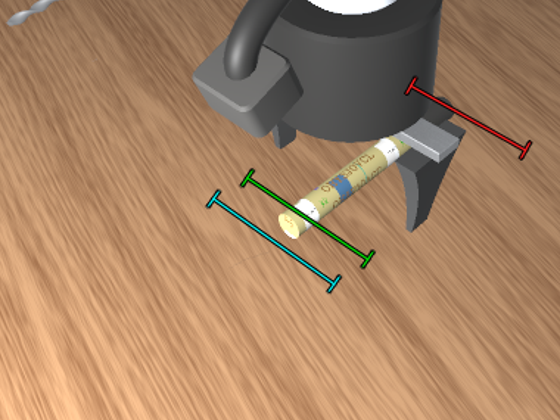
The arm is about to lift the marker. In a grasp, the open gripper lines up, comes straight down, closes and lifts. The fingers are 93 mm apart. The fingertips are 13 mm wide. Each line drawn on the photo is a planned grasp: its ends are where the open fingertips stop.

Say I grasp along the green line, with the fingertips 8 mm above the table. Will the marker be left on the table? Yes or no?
No
